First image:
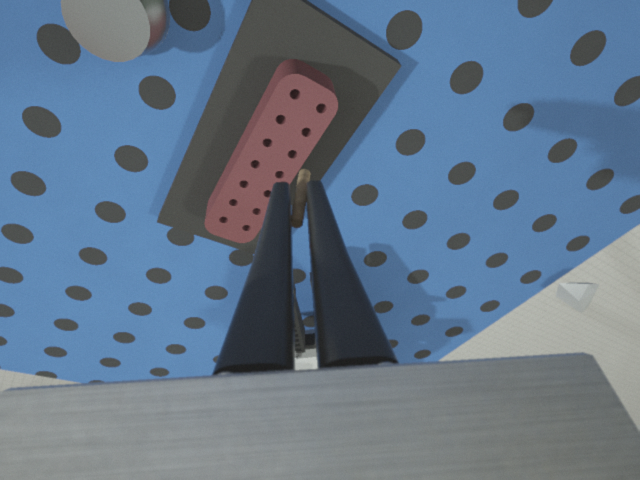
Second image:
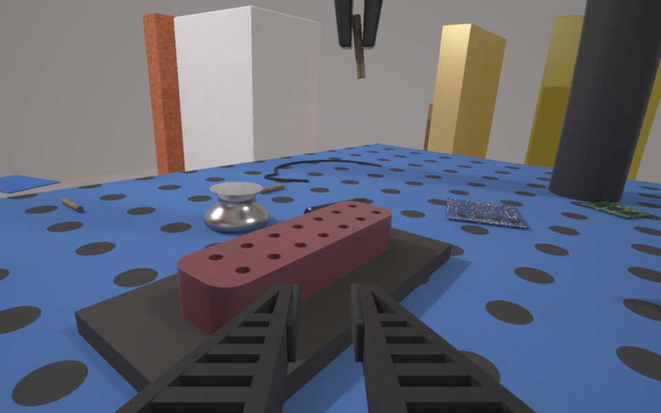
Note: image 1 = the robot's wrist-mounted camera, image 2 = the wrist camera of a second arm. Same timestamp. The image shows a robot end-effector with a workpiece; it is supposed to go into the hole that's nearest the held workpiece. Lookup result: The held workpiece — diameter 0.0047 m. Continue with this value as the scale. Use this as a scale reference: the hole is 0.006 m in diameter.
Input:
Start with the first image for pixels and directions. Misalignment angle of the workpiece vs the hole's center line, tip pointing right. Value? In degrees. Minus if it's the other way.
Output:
+9

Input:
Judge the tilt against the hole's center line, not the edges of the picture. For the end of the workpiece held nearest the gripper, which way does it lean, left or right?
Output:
left

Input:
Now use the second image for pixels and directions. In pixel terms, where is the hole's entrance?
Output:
(352, 206)

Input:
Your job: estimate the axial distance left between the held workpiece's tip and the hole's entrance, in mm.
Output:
74 mm

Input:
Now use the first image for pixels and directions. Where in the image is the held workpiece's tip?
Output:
(304, 173)

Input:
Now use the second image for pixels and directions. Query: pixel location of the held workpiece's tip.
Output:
(361, 78)

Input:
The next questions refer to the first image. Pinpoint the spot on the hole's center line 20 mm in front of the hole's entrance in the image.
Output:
(297, 111)

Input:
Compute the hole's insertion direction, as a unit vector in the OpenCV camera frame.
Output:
[-0.10, -0.69, 0.72]

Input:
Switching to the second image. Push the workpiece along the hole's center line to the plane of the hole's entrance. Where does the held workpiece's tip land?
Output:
(352, 206)

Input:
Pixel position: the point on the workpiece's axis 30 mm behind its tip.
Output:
(356, 18)

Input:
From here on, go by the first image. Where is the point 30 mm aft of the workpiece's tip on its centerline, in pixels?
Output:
(296, 220)

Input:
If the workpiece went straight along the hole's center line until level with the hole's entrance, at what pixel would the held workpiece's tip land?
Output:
(295, 95)

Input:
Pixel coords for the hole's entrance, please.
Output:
(295, 94)

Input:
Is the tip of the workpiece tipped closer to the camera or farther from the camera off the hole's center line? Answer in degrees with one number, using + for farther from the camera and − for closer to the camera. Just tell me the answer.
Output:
+1

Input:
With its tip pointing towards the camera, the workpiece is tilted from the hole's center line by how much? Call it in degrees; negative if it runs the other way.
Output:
-1

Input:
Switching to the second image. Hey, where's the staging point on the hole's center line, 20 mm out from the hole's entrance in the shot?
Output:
(354, 174)

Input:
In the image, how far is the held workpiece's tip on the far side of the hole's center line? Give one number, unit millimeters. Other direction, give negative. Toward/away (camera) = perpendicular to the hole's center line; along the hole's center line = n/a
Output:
0
